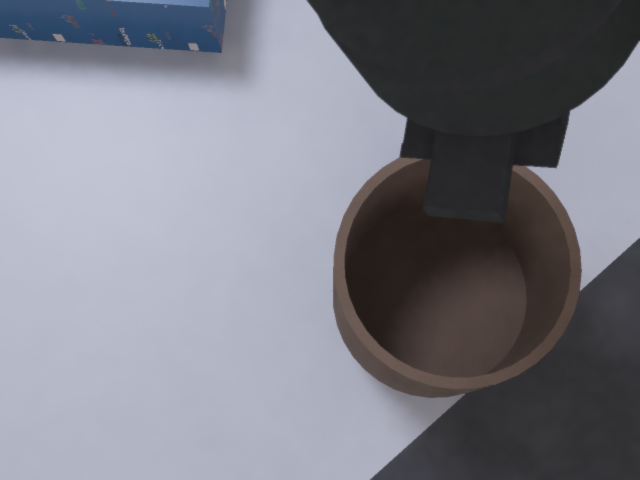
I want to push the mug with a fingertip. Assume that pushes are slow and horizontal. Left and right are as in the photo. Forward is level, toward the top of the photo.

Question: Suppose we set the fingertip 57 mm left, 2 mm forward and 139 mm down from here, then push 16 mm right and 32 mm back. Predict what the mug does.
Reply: It slides, and turns counterclockwise by about 25° (seen from above).
